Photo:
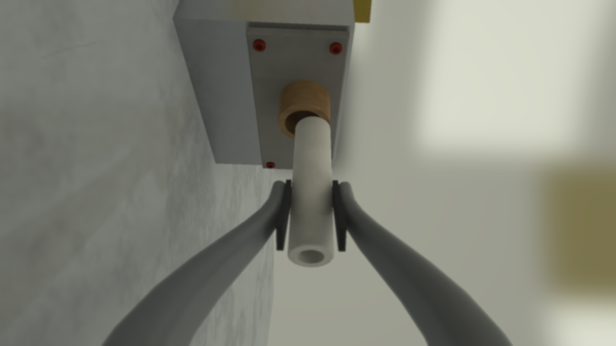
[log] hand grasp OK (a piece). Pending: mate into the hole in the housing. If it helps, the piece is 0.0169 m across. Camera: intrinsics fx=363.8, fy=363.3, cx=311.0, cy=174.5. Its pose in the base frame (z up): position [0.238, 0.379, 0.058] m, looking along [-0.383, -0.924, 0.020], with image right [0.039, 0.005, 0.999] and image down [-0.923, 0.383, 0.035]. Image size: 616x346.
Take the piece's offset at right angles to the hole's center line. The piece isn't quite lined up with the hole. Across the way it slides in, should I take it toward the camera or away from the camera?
toward
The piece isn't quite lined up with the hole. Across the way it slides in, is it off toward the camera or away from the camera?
away
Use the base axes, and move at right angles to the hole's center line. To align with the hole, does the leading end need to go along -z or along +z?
-z
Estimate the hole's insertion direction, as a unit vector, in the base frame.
[0.53, -0.85, 0.00]
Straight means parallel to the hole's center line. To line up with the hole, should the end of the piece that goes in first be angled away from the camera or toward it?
toward
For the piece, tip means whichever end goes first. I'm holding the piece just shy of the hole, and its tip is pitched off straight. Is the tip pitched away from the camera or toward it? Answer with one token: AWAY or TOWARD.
AWAY
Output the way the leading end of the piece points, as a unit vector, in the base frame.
[0.43, -0.90, 0.00]
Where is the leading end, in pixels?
(312, 130)
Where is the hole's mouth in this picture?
(303, 124)
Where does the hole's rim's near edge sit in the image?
(304, 110)
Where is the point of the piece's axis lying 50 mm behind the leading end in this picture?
(311, 214)
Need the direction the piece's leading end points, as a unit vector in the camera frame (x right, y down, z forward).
[0.01, -0.75, 0.67]
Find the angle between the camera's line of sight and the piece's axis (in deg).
41 degrees
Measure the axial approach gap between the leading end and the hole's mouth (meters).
0.0014 m
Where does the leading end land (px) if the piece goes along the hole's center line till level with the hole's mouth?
(312, 128)
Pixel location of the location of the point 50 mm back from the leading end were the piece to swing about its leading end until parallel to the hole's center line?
(311, 222)
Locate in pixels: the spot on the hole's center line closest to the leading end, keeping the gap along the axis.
(303, 126)
